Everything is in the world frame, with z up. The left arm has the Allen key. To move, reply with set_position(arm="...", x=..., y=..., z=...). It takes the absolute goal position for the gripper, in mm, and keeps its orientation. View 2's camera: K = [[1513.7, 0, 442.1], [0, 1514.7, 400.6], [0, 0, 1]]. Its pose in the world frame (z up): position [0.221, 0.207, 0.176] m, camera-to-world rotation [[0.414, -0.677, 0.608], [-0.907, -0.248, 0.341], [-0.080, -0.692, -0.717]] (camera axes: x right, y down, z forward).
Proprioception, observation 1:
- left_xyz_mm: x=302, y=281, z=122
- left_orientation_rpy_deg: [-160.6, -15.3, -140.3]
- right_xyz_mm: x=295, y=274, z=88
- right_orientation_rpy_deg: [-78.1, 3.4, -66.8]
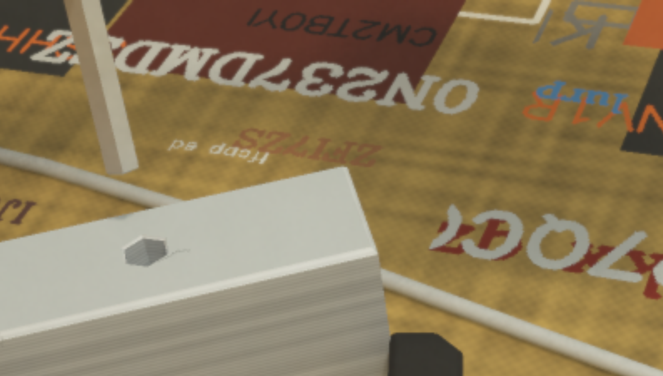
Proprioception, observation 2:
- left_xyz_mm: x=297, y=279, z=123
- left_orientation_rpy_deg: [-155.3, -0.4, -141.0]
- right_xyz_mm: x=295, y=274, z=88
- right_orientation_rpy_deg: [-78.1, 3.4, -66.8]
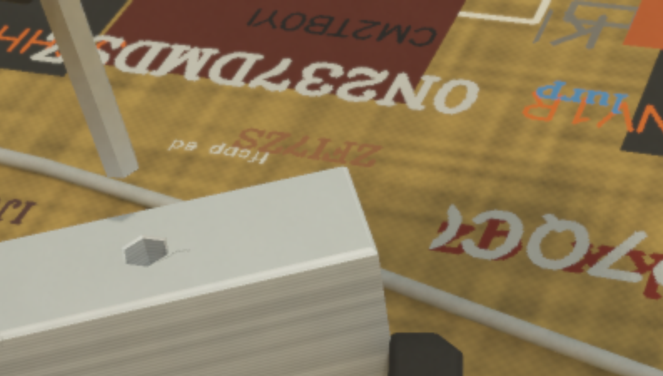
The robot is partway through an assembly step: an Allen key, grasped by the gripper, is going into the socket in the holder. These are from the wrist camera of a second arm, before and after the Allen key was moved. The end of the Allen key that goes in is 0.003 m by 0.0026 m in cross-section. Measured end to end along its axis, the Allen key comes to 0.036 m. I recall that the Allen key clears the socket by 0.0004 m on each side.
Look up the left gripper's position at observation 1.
x=302, y=281, z=122
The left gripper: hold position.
set_position(arm="left", x=297, y=279, z=123)
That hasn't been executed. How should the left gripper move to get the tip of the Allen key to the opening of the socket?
set_position(arm="left", x=294, y=276, z=117)
